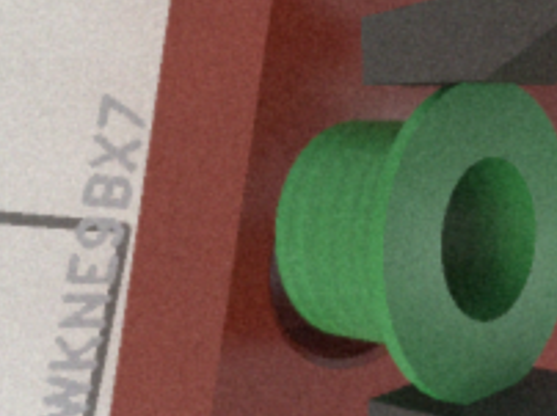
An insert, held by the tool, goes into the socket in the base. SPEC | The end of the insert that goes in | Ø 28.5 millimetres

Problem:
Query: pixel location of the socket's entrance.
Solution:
(363, 260)
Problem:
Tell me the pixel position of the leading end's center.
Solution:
(356, 226)
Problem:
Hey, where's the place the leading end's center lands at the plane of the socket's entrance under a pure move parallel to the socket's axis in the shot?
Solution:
(326, 217)
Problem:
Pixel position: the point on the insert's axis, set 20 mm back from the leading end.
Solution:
(477, 237)
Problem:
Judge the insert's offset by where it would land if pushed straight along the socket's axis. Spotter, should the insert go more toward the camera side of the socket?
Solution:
No
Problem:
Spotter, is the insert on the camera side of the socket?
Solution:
Yes
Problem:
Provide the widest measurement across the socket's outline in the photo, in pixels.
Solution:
208 px
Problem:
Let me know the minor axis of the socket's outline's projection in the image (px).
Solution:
156 px
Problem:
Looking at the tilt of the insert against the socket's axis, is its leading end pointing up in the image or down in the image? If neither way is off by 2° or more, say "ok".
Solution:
Down
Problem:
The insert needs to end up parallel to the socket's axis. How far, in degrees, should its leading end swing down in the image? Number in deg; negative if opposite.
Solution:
-9
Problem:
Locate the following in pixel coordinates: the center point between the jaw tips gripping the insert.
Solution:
(427, 231)
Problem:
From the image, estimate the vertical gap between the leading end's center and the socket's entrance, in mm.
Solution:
7.0 mm
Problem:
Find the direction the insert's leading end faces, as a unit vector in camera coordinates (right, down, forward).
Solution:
[-0.79, 0.00, 0.61]
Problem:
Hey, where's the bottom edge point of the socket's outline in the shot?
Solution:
(329, 360)
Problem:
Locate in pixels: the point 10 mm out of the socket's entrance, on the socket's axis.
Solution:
(408, 275)
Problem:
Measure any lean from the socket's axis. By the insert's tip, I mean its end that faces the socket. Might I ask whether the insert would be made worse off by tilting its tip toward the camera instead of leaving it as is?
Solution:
Yes
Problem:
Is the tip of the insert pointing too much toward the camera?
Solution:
Yes
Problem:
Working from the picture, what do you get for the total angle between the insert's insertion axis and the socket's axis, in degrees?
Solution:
11°
